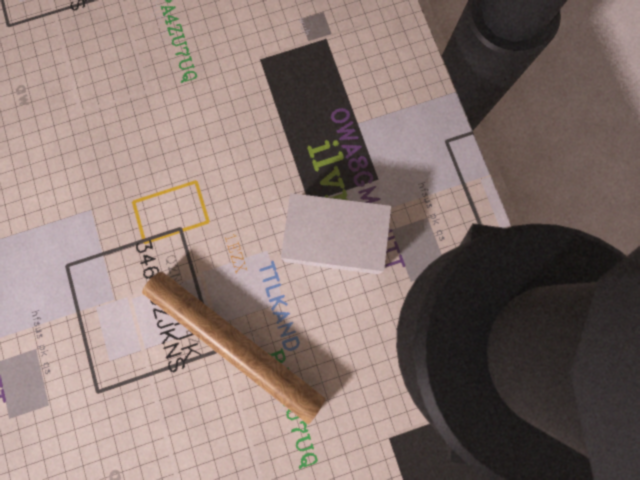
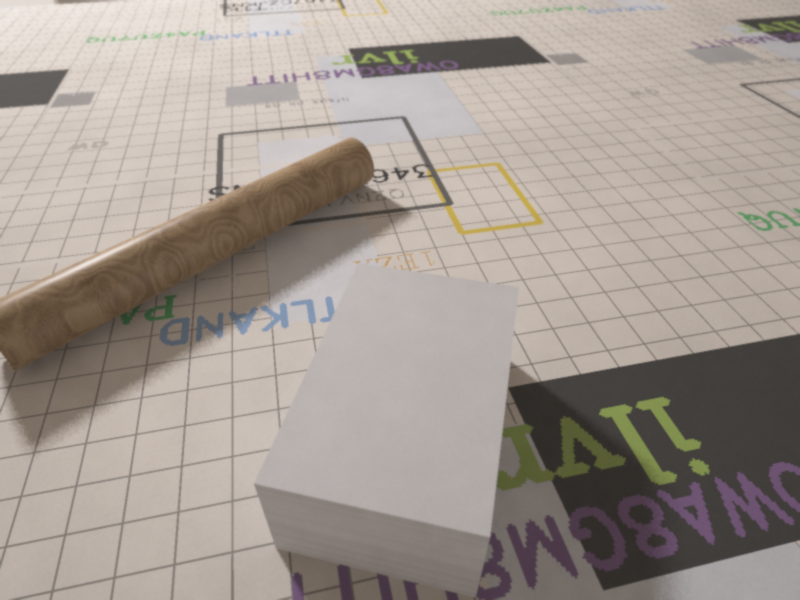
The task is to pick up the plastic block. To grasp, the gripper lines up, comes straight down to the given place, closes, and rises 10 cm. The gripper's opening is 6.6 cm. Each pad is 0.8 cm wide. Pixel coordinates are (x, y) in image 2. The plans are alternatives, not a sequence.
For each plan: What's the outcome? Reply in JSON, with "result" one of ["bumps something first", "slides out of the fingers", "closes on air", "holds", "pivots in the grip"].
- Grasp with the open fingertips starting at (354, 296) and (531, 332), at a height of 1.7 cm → {"result": "holds"}
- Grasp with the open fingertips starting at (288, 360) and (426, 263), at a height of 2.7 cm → {"result": "slides out of the fingers"}
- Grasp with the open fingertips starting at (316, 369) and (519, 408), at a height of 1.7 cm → {"result": "holds"}
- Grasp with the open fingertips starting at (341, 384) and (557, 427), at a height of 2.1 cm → {"result": "bumps something first"}
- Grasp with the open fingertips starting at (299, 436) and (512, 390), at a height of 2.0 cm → {"result": "bumps something first"}
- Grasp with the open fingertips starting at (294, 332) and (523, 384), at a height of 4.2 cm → {"result": "closes on air"}
